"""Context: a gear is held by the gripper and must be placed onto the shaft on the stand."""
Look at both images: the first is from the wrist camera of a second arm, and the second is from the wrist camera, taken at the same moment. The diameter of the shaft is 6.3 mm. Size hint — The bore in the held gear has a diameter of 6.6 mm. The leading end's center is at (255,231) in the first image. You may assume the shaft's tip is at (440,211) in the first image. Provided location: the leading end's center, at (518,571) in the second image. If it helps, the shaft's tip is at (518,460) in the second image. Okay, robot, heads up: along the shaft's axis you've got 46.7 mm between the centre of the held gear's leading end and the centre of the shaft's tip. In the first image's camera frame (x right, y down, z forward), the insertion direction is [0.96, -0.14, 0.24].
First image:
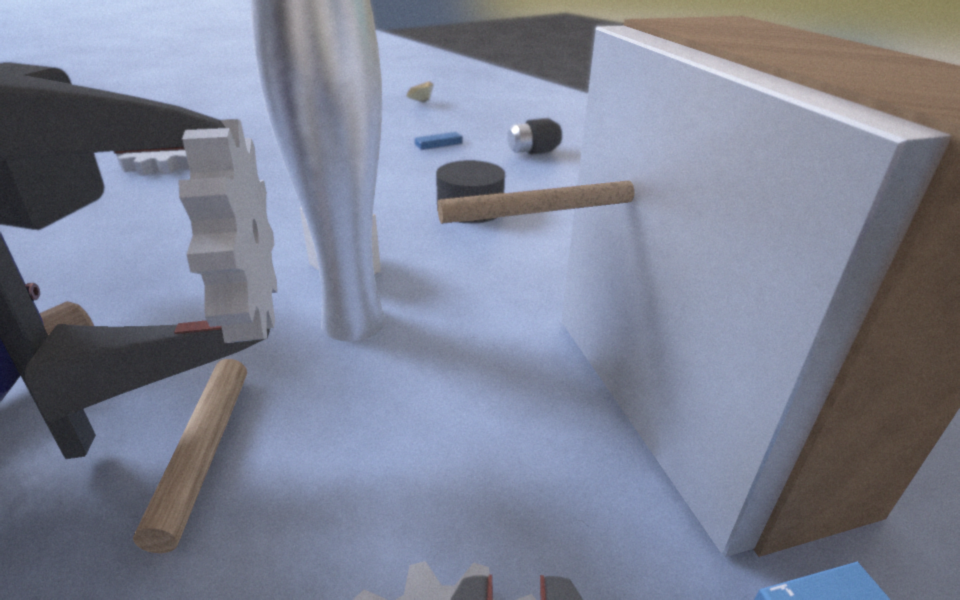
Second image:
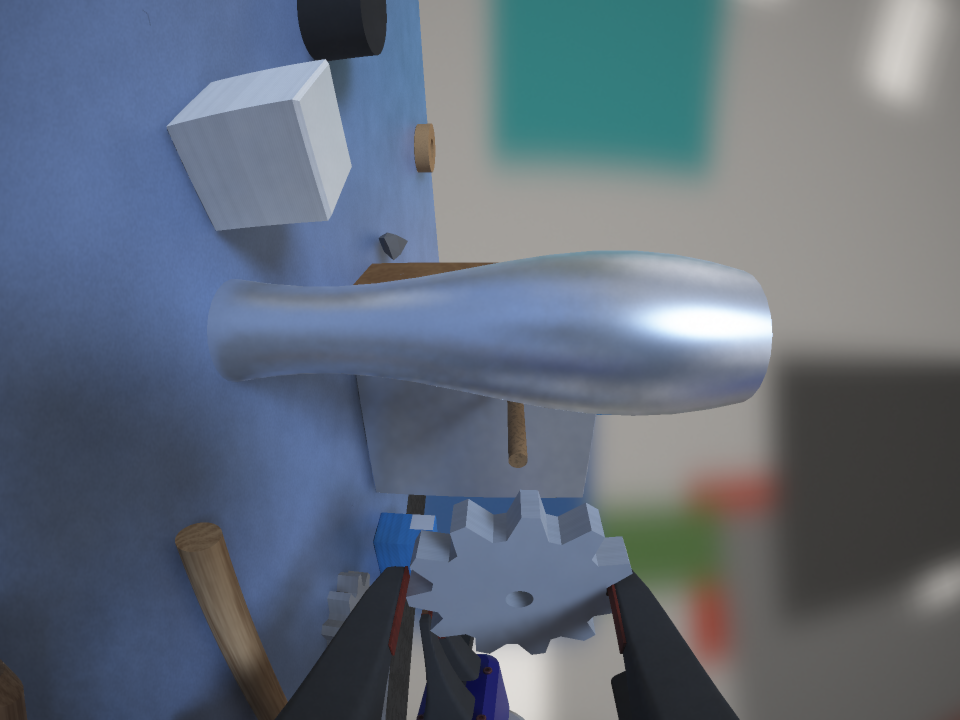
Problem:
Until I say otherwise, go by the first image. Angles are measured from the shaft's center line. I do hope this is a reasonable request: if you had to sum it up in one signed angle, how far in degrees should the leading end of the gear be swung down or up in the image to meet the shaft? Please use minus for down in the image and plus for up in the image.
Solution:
+2°
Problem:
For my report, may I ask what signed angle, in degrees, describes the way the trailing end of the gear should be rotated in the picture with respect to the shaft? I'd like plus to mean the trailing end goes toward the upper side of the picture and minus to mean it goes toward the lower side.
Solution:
-2°
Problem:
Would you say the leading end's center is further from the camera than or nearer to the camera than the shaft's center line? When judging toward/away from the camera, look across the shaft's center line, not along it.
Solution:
Further
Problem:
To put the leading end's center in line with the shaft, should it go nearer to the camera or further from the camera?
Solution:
Nearer
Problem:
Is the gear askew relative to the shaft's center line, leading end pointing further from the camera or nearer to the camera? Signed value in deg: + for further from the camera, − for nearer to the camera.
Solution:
-4
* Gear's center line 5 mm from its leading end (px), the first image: (234,233)
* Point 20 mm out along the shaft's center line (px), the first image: (363,220)
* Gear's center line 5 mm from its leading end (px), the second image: (519,586)
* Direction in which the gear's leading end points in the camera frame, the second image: [0.04, -0.39, 0.92]
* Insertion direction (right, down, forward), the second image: [0.04, -0.47, 0.88]
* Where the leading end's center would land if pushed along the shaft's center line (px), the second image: (515,454)
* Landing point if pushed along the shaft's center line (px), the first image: (438,211)
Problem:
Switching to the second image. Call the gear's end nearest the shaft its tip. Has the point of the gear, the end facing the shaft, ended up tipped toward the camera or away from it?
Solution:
Away from it
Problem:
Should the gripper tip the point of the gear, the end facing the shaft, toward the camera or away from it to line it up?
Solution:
Toward the camera
